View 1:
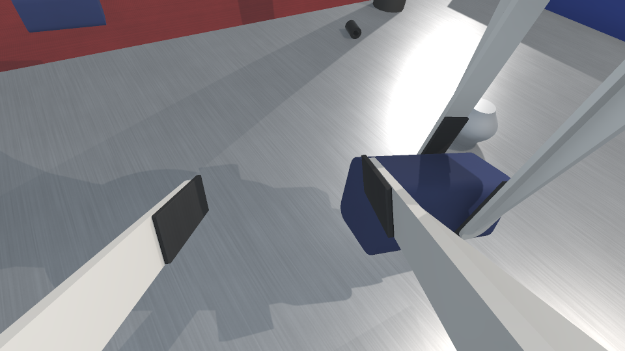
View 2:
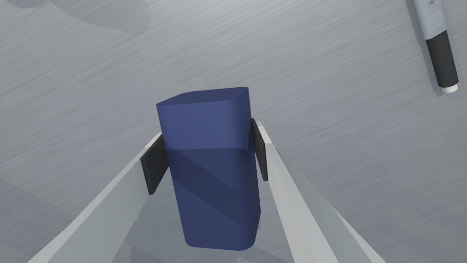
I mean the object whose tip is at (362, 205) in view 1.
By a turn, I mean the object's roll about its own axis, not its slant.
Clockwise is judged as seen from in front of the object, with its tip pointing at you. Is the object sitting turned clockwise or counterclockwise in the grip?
counterclockwise
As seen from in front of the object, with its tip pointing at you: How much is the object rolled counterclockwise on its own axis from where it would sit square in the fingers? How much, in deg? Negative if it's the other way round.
14.6
